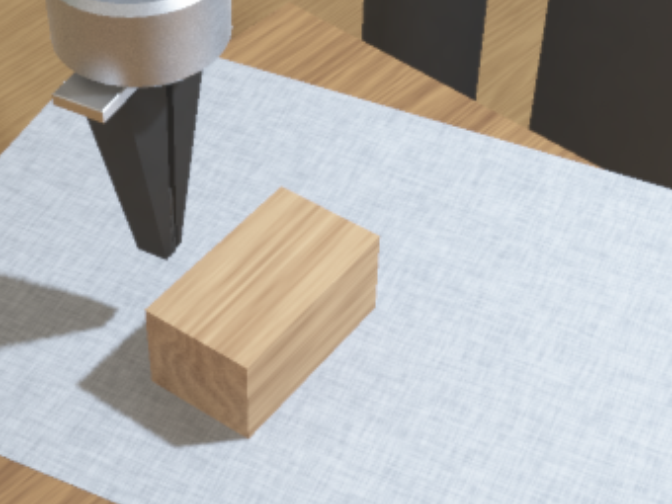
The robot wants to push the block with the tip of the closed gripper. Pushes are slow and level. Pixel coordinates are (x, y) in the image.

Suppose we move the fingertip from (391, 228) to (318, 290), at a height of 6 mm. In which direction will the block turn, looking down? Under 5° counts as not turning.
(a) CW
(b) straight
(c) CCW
b
